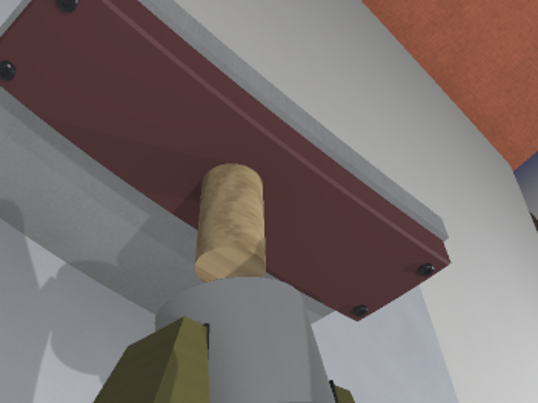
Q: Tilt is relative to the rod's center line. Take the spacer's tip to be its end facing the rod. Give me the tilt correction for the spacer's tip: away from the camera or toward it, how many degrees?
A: Away from the camera, 3.7°
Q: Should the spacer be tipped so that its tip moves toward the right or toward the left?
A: Its tip should move toward the right.
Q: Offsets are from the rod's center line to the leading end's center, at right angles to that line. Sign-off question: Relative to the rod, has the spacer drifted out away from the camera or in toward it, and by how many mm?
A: In toward the camera, 12.9 mm
